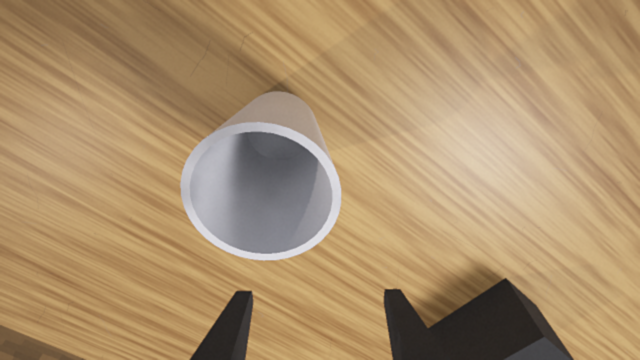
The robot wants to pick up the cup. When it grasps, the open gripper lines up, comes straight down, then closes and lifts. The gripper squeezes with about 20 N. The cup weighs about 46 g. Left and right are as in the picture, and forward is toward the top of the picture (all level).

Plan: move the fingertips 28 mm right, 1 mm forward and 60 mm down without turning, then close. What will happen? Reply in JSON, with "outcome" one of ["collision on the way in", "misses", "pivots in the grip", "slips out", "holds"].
{"outcome": "collision on the way in"}

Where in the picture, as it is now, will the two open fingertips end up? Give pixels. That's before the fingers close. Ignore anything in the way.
[328, 201] and [419, 200]

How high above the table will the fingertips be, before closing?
54 mm

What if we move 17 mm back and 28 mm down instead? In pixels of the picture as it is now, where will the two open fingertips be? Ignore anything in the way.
[266, 275] and [370, 274]

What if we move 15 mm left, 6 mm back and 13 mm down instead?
[219, 281] and [337, 280]

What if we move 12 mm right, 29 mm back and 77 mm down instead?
[298, 230] and [377, 229]

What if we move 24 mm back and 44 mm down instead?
[271, 264] and [364, 263]

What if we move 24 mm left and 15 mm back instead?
[191, 326] and [315, 325]

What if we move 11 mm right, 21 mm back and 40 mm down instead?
[292, 263] and [388, 262]

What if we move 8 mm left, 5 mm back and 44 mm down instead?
[252, 231] and [350, 230]
